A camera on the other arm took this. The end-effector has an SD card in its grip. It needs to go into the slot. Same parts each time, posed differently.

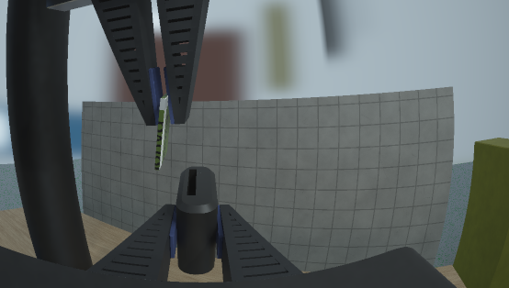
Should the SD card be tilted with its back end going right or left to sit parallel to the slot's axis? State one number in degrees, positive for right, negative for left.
-6
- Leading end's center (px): (161, 159)
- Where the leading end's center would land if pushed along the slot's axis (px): (161, 171)

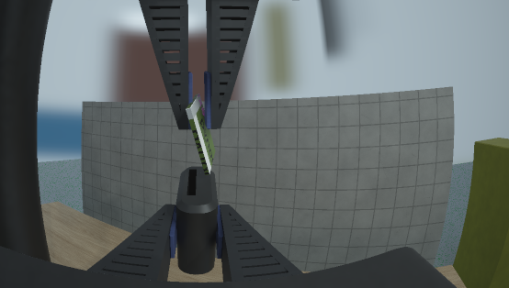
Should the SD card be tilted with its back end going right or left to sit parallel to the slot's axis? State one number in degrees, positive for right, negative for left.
15
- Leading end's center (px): (210, 162)
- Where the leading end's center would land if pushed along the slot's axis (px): (210, 170)

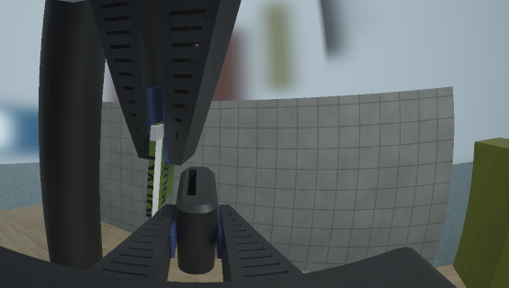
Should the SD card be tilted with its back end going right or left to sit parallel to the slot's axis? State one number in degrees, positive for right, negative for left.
-5
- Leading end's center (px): (160, 203)
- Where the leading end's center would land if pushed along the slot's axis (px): (160, 206)

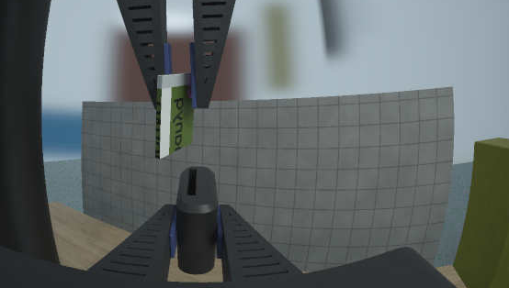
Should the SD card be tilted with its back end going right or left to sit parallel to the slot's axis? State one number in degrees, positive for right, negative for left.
-3
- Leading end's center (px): (175, 150)
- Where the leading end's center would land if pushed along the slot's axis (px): (175, 184)

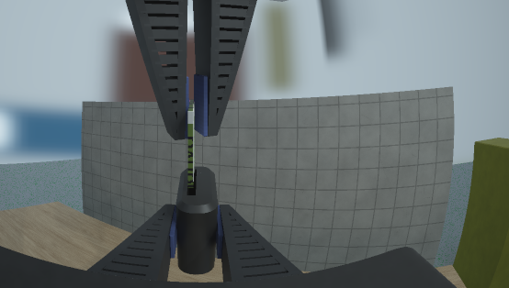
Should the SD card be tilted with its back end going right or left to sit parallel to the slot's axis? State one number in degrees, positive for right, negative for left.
0
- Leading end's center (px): (191, 175)
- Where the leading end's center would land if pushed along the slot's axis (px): (191, 181)

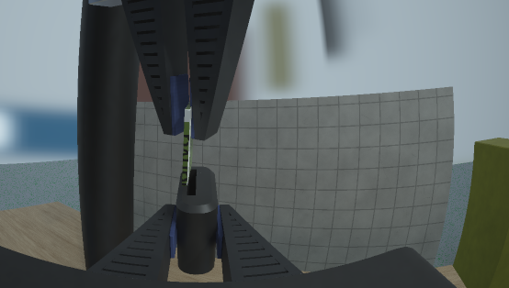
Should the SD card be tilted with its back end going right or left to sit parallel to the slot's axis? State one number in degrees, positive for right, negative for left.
-3
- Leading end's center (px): (187, 174)
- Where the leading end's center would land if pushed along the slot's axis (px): (187, 180)
